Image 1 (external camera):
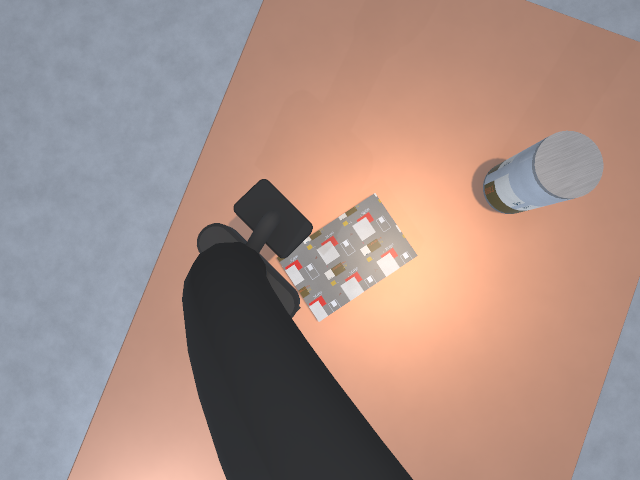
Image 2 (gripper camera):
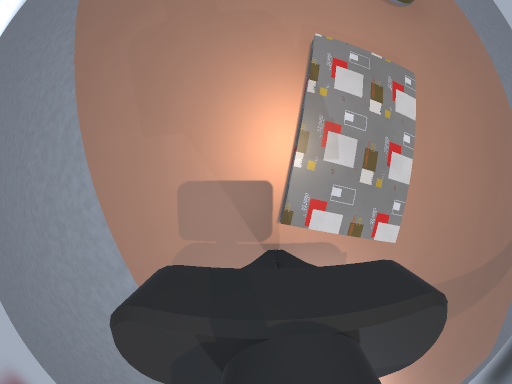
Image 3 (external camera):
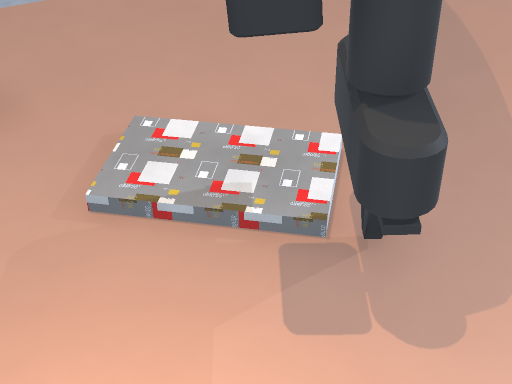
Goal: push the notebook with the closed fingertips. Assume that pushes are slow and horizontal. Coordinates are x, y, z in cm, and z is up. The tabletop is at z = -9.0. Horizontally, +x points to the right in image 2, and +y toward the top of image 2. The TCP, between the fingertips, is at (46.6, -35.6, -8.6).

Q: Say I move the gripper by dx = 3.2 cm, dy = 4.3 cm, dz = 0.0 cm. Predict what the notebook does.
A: It slides along with almost no turn.

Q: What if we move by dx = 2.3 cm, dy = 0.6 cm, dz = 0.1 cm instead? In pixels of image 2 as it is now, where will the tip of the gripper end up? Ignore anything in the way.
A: (307, 248)

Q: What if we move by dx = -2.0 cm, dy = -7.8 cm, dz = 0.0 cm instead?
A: (248, 335)
